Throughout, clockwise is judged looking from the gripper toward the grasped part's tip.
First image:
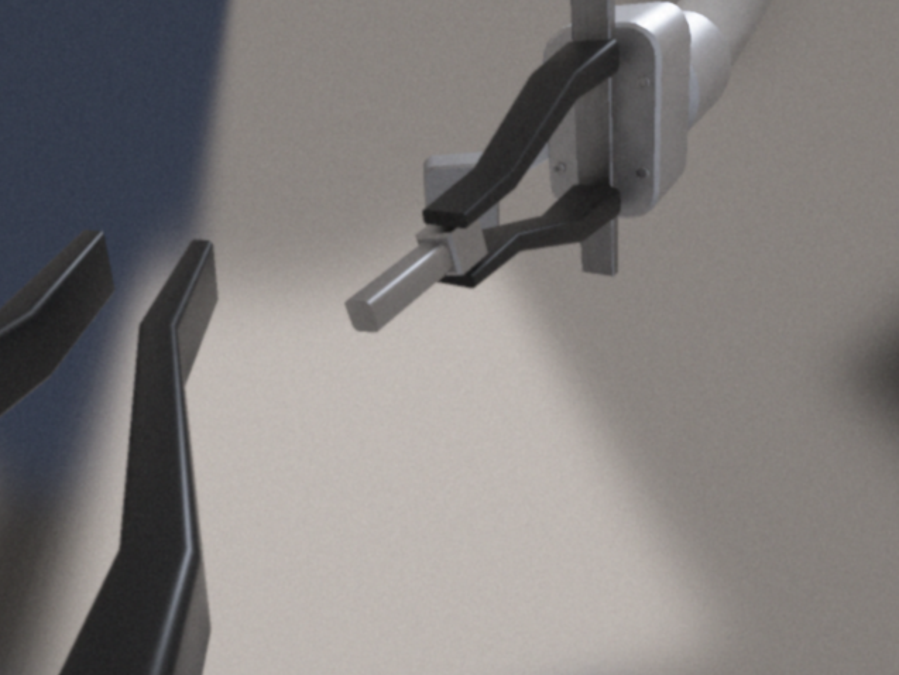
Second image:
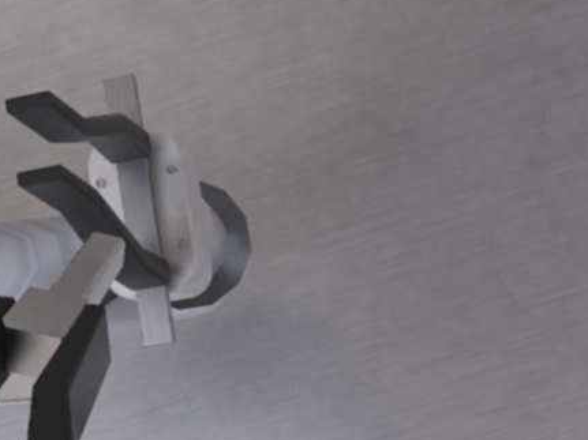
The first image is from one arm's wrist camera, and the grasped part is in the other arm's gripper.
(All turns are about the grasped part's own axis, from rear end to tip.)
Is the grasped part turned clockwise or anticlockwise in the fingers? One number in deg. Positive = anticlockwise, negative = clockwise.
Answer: -9

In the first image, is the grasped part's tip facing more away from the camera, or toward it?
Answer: toward

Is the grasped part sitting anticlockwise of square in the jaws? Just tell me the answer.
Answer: no

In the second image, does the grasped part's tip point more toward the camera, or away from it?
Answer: away
